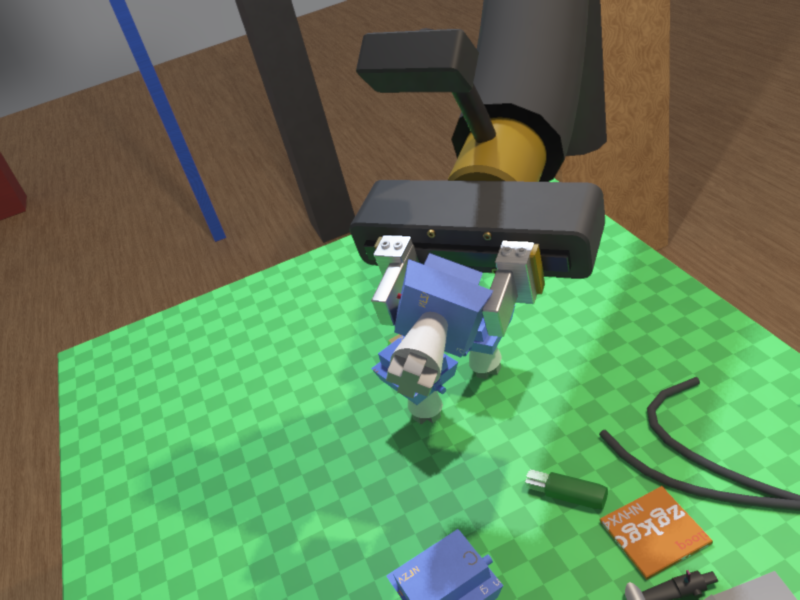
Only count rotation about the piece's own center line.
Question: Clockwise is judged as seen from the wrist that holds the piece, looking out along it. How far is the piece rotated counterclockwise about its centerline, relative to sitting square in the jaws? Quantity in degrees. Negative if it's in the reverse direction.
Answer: +24
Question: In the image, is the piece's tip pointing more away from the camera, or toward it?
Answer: toward
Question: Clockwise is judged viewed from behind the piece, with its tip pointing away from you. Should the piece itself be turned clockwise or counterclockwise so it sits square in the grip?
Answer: clockwise
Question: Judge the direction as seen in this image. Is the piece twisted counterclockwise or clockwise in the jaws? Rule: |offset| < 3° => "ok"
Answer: clockwise
